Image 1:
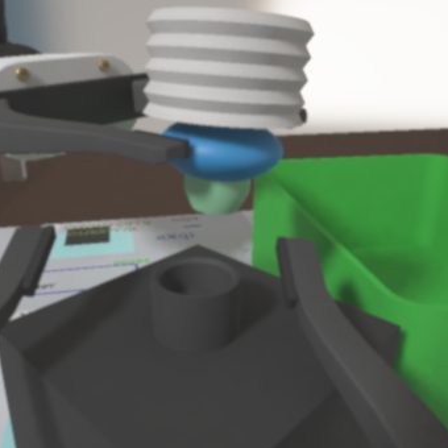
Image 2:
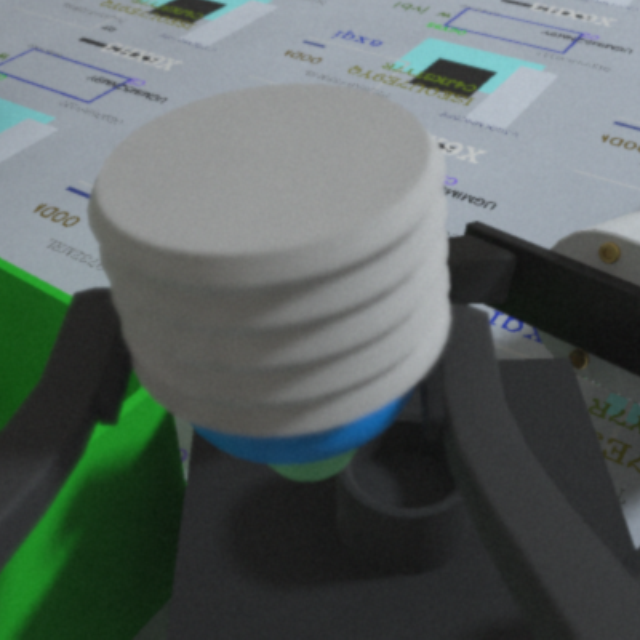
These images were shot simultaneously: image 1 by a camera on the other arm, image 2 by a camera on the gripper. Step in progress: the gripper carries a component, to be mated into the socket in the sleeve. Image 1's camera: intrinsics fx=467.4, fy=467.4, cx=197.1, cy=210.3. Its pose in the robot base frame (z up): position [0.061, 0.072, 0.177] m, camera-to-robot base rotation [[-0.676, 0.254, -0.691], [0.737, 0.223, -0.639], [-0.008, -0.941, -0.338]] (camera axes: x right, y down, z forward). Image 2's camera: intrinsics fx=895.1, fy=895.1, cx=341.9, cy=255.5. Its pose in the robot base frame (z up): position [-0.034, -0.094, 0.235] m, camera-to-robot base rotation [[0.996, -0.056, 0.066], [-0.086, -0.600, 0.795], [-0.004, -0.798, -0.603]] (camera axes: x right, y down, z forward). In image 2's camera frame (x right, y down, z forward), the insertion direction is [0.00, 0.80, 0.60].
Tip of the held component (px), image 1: [214, 207]
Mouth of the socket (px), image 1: [195, 274]
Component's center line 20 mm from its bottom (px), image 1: [221, 134]
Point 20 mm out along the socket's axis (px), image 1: [194, 199]
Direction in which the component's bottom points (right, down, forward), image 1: [-0.07, 0.95, 0.29]
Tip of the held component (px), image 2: [311, 446]
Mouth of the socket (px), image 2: [406, 458]
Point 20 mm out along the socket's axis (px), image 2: [411, 368]
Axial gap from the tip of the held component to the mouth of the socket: 12.3 mm
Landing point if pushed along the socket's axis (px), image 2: [313, 500]
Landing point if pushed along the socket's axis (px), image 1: [214, 248]
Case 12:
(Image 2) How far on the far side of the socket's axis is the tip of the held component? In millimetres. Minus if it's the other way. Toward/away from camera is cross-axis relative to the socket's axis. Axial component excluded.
-8.6
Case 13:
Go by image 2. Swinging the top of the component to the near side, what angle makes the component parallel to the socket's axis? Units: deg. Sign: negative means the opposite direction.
+1
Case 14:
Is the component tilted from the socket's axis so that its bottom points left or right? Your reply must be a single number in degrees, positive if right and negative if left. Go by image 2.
+5
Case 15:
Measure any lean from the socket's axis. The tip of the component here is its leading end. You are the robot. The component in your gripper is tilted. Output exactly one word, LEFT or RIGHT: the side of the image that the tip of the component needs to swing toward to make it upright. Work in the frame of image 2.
LEFT
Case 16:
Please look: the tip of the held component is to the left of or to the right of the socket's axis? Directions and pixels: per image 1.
Right
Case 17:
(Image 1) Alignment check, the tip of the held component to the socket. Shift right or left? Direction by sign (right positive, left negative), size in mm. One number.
-5.1
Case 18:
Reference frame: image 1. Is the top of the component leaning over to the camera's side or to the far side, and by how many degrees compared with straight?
To the far side, 3 degrees.
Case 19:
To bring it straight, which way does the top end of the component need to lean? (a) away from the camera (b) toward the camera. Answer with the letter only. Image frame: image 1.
b
